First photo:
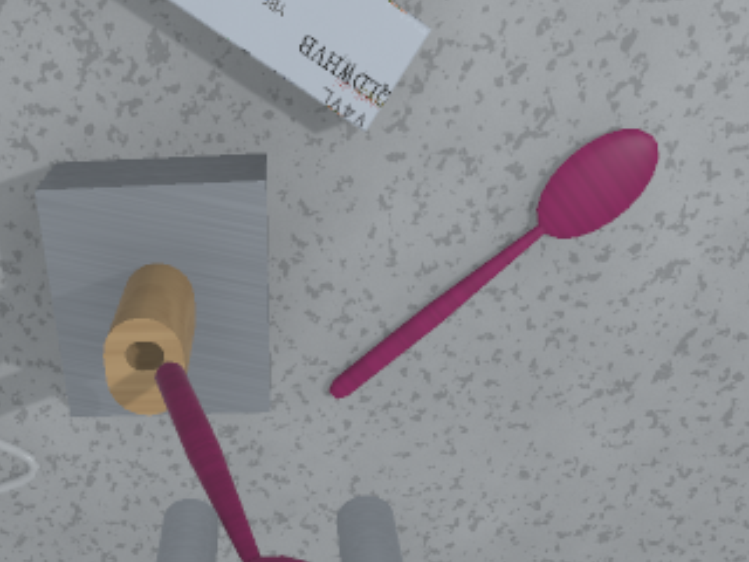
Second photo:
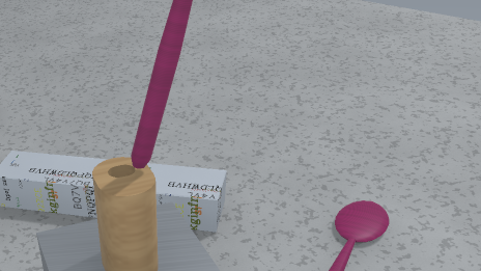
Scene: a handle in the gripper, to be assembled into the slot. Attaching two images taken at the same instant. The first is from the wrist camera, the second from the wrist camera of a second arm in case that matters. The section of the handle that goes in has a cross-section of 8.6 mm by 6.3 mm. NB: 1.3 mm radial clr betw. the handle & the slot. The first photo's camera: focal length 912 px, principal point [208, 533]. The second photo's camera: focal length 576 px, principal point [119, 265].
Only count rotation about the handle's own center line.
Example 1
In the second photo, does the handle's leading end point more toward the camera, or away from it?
Away
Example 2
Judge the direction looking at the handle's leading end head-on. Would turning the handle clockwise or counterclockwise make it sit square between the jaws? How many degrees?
Counterclockwise, 15.1 degrees
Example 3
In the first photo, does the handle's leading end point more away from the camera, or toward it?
Away
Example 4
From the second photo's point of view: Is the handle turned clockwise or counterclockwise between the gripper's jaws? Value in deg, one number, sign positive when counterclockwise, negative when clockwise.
+15.1
